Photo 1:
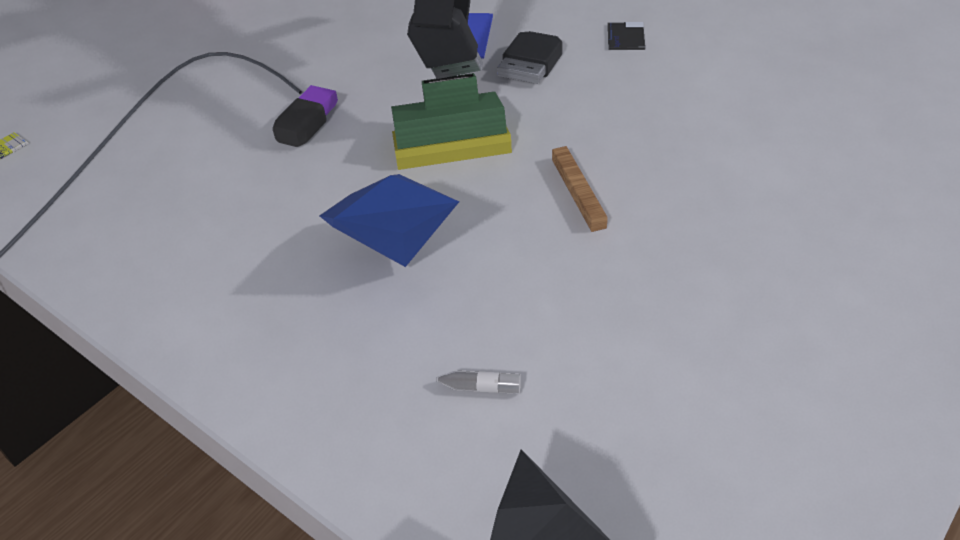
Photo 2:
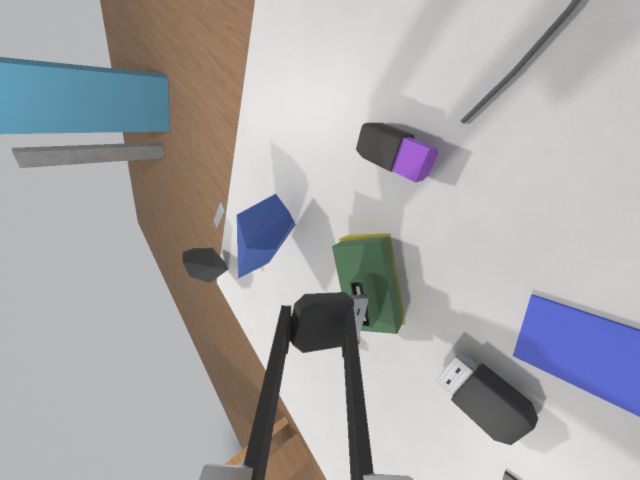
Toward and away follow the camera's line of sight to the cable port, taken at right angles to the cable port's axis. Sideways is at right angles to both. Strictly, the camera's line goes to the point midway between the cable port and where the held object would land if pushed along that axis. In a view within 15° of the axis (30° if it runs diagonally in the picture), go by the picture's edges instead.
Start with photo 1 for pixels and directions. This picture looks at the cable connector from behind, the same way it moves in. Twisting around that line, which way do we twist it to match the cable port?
Counterclockwise.
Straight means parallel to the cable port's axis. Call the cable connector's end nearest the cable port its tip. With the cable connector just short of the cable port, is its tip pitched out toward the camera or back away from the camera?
Back away from the camera
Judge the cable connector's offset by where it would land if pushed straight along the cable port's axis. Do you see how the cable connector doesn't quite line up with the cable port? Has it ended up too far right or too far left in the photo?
It's ended up too far right.
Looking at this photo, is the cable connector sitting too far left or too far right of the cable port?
It's sitting too far right.
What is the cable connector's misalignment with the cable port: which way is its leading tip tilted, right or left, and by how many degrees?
Right, 16 degrees
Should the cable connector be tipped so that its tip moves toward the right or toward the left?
Its tip should move toward the left.
